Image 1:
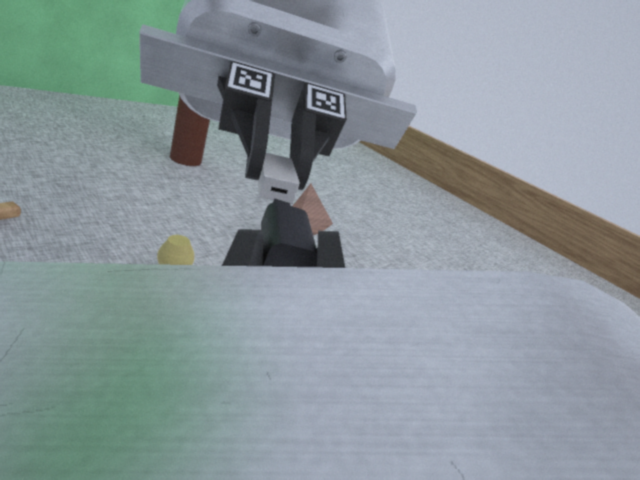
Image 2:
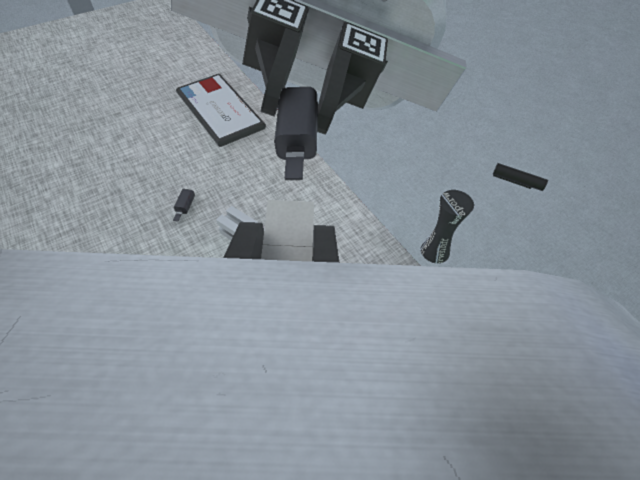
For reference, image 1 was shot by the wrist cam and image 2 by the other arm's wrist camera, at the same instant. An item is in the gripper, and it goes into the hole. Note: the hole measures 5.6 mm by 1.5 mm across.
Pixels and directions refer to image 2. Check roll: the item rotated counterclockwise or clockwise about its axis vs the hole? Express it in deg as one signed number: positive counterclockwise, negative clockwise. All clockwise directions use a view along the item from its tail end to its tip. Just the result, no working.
-5
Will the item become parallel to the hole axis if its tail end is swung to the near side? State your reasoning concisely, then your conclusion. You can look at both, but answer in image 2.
Tip at [293, 179]
30 mm back along its center line: [298, 110]
If it were straight, that would be at [298, 106]
The difference has a component of 3.8 px to the far side
At about 2.52 px/mm, that's 3.8 / 2.52 = 1.5 mm
Its tail end leans asin(1.5 / 30) = 3° that way, so its tip points to the near side
Answer: yes
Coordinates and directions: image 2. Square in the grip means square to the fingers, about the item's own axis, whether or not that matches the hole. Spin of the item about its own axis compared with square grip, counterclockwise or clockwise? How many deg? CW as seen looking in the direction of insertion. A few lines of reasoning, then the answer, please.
Across its tip, its midline runs from [284, 179] to [302, 178]
Square in the fingers, that would run from [284, 177] to [302, 181]
So it's rolled about 20° clockwise
Answer: 20° clockwise
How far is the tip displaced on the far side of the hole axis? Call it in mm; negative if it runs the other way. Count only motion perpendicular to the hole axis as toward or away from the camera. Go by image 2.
0.0
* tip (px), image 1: [281, 201]
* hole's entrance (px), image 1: [279, 190]
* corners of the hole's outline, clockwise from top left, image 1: [271, 186], [288, 190], [286, 194], [270, 190]
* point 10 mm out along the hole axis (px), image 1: [281, 201]
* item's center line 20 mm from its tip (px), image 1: [286, 232]
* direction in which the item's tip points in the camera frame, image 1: [-0.14, -0.49, 0.86]
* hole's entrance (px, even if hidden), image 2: [291, 208]
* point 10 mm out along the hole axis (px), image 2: [293, 179]
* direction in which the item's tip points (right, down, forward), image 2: [-0.01, 0.82, -0.58]
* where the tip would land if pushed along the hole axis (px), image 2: [291, 208]
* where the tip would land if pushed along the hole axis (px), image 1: [279, 190]
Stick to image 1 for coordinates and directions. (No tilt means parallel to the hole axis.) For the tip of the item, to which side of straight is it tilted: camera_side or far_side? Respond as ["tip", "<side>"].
["tip", "camera_side"]
